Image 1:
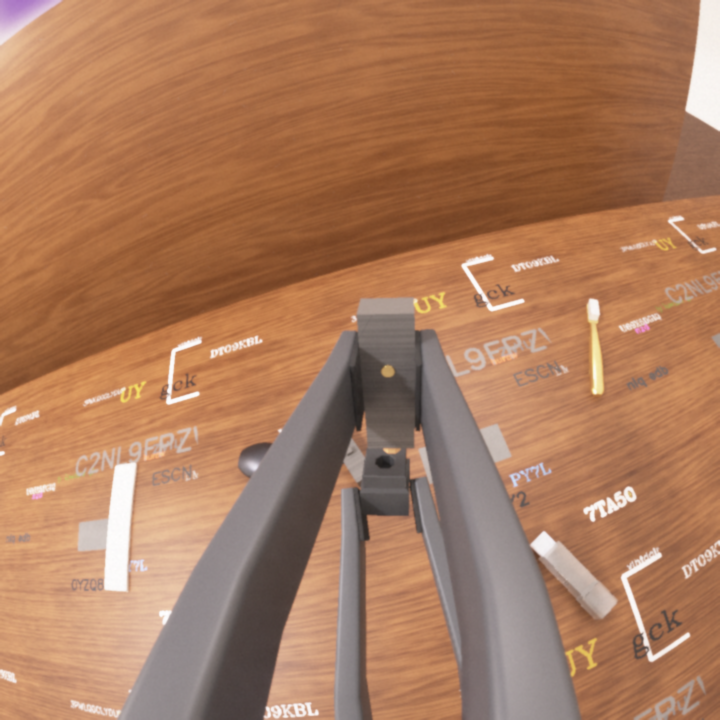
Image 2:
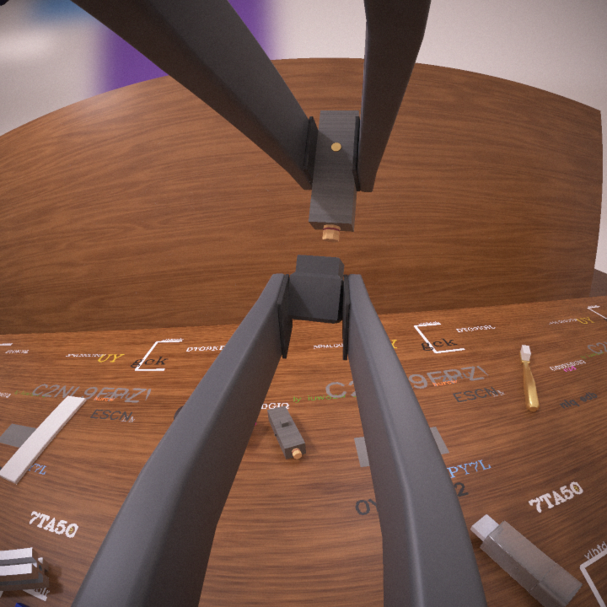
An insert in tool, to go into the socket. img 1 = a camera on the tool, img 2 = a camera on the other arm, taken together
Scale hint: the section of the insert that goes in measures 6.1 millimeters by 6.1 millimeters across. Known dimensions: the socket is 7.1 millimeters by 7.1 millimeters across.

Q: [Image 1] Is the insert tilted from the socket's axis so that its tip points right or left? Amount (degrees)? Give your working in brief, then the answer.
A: Tip at (392, 448)
50 mm back along its center line: (387, 325)
If it were straight, that would be at (387, 325)
The difference has a component of 0.0 px left
At about 3.35 px/mm, that's 0.0 / 3.35 = 0.0 mm
Its rear end leans asin(0.0 / 50) = 0° that way
Answer: 0 degrees
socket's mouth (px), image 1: (385, 461)
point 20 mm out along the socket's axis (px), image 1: (383, 421)
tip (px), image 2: (330, 240)
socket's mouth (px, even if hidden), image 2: (322, 259)
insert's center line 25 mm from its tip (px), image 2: (336, 181)
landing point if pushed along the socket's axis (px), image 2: (328, 259)
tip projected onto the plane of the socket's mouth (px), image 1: (392, 462)
